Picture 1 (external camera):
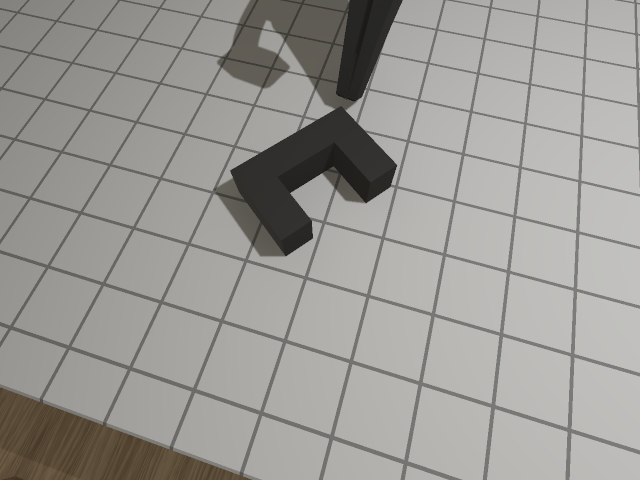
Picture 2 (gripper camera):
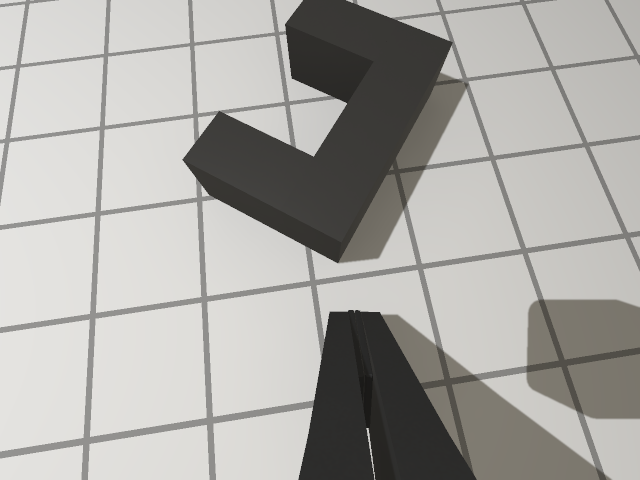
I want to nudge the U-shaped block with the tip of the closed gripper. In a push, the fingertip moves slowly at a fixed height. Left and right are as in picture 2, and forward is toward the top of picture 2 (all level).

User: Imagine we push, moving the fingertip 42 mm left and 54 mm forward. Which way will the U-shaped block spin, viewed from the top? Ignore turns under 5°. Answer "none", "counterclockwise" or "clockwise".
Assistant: clockwise

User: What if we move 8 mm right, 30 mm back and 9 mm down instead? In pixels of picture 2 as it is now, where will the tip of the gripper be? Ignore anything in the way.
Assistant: [376, 423]

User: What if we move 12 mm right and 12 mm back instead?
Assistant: [392, 368]
